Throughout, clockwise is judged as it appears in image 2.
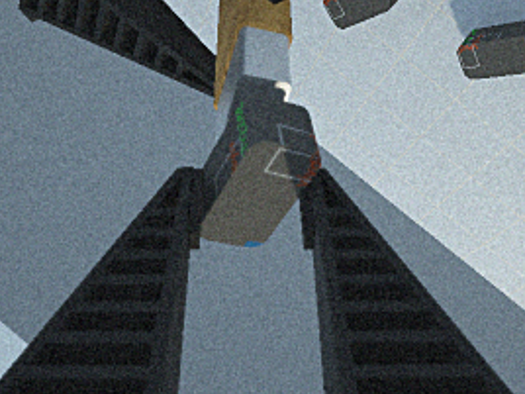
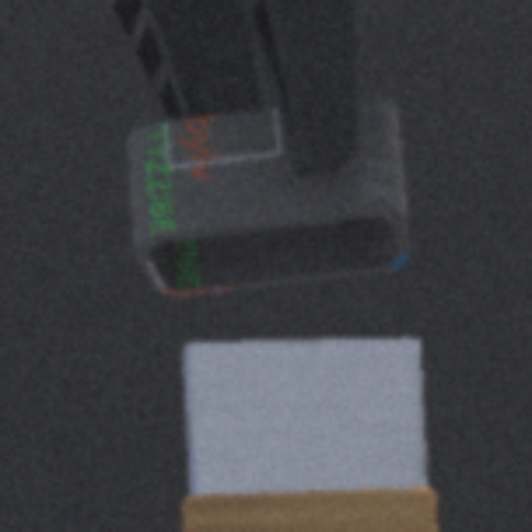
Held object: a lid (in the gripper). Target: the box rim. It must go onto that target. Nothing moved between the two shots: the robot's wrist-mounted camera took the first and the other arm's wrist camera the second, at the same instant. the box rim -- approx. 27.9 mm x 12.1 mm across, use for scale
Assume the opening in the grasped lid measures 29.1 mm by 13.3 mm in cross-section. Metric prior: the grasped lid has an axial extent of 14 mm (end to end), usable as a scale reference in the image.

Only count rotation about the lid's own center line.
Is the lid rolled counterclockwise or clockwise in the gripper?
counterclockwise
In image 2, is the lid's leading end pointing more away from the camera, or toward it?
toward
